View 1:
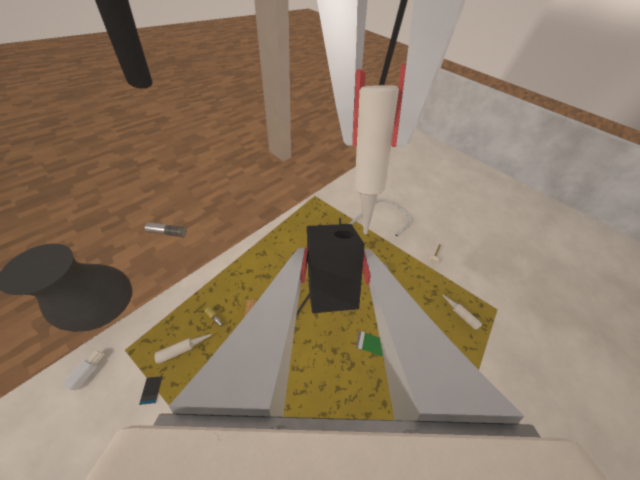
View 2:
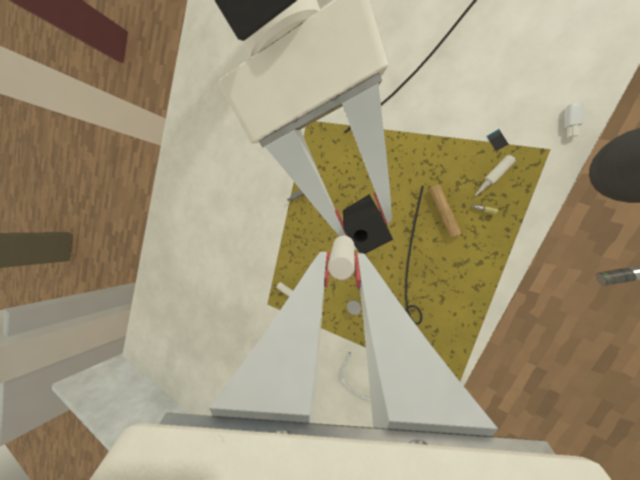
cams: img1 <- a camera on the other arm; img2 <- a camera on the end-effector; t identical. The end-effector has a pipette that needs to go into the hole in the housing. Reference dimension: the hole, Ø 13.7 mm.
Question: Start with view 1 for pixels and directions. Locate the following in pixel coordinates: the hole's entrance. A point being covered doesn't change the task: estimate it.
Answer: (343, 234)
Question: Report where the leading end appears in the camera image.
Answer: (365, 233)
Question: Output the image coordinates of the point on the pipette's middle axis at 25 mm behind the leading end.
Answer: (368, 196)
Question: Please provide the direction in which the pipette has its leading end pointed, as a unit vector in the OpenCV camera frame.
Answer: [0.04, 0.79, 0.61]
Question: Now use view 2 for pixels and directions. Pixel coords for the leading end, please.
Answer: (344, 235)
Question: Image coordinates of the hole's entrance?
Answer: (360, 236)
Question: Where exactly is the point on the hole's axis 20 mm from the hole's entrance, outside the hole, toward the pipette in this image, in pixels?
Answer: (362, 246)
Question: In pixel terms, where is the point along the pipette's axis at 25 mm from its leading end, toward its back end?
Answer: (343, 243)
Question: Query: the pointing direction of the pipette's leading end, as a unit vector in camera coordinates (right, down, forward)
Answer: [0.12, -0.30, 0.95]
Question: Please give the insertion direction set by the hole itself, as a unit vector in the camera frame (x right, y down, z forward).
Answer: [0.06, -0.48, 0.87]
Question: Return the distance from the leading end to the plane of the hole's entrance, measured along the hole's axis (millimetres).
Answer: 4.5
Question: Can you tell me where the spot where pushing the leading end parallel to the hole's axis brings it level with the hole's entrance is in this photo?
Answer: (344, 233)
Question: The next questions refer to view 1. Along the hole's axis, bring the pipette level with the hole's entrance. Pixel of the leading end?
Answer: (364, 239)
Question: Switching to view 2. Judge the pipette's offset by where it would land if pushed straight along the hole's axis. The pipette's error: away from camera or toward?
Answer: Toward the camera.
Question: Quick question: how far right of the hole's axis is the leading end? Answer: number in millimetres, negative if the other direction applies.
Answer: -14.6
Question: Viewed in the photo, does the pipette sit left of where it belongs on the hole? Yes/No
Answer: Yes
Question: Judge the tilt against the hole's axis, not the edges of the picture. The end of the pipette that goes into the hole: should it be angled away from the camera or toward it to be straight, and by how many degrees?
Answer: Toward the camera, 12°
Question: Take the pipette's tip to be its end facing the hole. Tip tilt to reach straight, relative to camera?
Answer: 12° toward the camera.
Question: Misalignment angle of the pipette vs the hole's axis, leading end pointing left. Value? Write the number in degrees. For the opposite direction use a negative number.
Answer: -2
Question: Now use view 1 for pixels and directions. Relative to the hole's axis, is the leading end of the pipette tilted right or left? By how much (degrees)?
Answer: 0°
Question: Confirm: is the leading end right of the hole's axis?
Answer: yes
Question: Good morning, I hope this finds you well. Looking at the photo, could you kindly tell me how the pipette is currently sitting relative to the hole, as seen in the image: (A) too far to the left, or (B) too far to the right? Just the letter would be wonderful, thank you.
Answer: B
